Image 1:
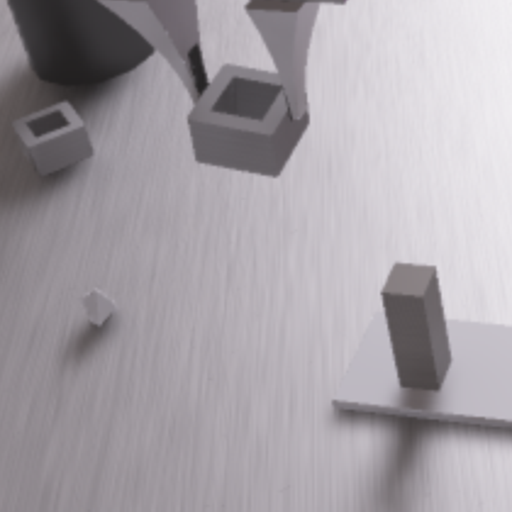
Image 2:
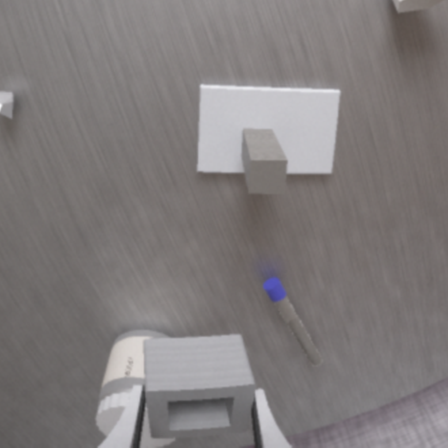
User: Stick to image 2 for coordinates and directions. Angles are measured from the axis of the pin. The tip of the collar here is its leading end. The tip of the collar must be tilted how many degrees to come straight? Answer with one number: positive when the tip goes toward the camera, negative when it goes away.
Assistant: -6°
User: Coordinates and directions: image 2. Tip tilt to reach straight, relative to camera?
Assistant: 6° away from the camera.
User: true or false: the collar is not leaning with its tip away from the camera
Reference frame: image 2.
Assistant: true
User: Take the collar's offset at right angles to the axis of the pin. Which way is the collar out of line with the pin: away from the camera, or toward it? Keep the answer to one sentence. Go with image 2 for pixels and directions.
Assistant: It is out of line away from the camera.
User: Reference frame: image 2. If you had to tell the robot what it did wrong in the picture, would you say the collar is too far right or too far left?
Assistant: I'd say it's too far left.
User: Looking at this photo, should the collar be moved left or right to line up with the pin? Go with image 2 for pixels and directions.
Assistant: It should be moved right.
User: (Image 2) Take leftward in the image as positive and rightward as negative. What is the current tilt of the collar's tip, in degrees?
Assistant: 7°
